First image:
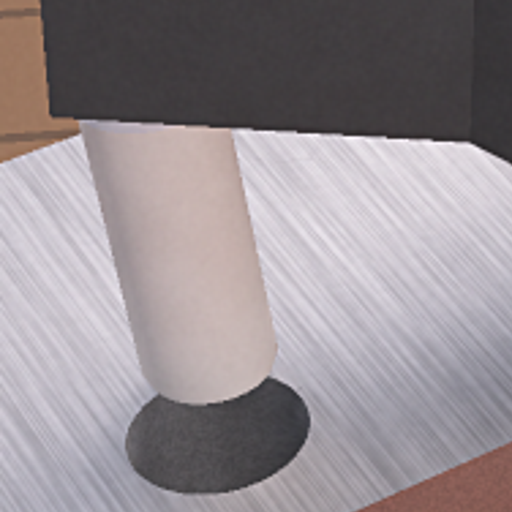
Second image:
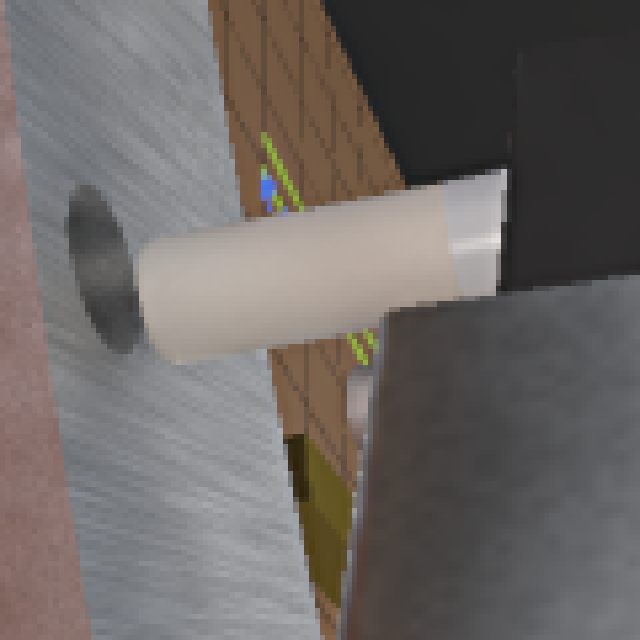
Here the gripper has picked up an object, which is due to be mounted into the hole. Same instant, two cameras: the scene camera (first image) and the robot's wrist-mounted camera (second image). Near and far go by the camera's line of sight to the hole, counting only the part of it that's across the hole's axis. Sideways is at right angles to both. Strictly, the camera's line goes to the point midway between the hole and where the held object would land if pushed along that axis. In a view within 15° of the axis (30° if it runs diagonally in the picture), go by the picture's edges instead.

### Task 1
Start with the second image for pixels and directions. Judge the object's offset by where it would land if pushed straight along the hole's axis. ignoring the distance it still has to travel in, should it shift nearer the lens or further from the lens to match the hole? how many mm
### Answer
nearer the lens, 3.4 mm
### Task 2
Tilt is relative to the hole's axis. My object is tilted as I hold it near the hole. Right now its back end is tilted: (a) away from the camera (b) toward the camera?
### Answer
a
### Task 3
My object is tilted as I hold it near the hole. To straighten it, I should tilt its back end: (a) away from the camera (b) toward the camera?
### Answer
b
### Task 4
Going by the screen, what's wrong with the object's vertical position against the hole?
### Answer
It's low
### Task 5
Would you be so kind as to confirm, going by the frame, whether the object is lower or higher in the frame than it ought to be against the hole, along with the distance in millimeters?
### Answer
Lower, 3.0 mm
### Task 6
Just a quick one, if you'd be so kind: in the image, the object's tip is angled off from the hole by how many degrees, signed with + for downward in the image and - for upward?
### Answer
-4°
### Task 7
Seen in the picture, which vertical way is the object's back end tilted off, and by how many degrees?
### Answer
Down, 4°
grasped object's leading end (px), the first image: (212, 367)
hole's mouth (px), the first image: (218, 431)
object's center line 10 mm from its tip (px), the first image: (183, 243)
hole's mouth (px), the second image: (104, 269)
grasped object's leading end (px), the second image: (154, 302)
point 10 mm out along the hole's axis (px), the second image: (243, 235)
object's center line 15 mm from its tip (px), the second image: (367, 264)
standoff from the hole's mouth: 1.7 mm
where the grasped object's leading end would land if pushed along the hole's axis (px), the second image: (131, 308)
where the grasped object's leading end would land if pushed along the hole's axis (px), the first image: (216, 386)
